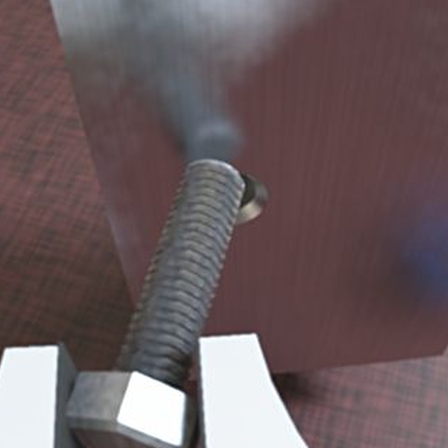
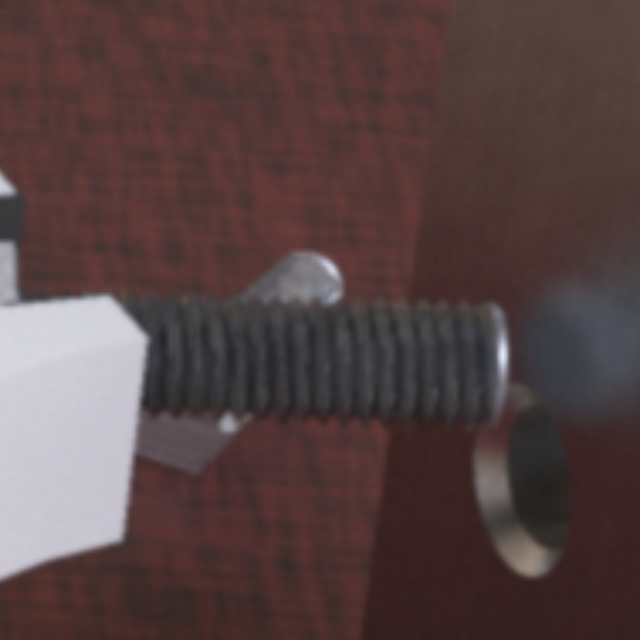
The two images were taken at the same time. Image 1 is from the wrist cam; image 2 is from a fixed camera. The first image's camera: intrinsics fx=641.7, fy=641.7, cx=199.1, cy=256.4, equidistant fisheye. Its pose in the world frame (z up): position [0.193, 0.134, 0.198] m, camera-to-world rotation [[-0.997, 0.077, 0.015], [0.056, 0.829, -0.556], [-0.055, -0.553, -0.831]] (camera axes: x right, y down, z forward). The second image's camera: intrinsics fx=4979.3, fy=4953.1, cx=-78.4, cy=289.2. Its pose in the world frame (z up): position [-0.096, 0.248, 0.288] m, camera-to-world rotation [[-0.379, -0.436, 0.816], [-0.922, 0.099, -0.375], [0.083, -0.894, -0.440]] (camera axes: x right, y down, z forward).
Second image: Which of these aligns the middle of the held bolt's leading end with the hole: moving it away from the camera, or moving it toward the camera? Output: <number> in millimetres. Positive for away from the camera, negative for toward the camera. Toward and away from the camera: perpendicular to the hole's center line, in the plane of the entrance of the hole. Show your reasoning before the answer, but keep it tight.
The second image: tip at (494, 367), hole at (522, 479)
The first image: tip at (214, 179), hole at (224, 200)
Let g be the gap along the axis, d the offset away from the second image's camera, and s the offset downward in the second image
s ≈ -8.8 mm
In the second image it looks 0.9 mm out along the axis: 0.88 g + 0.48 d + 0.01 s = 0.9
In the first image it looks -1.2 mm across the axis (right is positive): -0.88 d + 0.48 s = -1.2
Solving: g = 3.0 mm, d = -3.4 mm
=> 3.4

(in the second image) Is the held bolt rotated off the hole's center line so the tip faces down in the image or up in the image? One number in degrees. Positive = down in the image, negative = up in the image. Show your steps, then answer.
Tip at (494, 367)
20 mm back along its center line: (232, 358)
If it were straight, that would be at (256, 395)
The difference has a component of 41.3 px up in the image
At about 13.36 px/mm, that's 41.3 / 13.36 = 3.1 mm
Its tail end leans asin(3.1 / 20) = 9° that way, so its tip points down in the image
=> 9

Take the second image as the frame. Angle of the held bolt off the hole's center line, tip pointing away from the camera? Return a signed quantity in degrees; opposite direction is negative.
-16

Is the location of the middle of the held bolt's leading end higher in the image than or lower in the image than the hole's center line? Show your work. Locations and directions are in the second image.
Tip at (494, 367), hole at (522, 479)
Gap along the axis ≈ 3.0 mm
Pushed straight in, it lands at (528, 363)
Its miss has a component of 115.1 px up in the image
Scale that way ≈ 13.11 px/mm
Offset = 115.1 / 13.11 = 8.8 mm
=> Higher

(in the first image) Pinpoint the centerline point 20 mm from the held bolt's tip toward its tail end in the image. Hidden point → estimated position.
(179, 286)

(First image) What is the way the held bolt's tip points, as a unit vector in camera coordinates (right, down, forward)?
[0.26, -0.82, 0.52]

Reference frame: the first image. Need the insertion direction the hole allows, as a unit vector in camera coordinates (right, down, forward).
[-0.06, -0.83, 0.56]

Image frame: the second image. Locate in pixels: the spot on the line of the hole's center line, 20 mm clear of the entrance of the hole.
(287, 510)

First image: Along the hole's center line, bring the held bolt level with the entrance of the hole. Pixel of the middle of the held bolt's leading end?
(213, 165)

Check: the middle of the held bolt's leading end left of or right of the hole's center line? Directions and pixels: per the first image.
Left

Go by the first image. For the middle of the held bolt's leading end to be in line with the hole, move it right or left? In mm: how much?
1.3 mm right

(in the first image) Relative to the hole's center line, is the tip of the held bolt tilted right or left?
Right
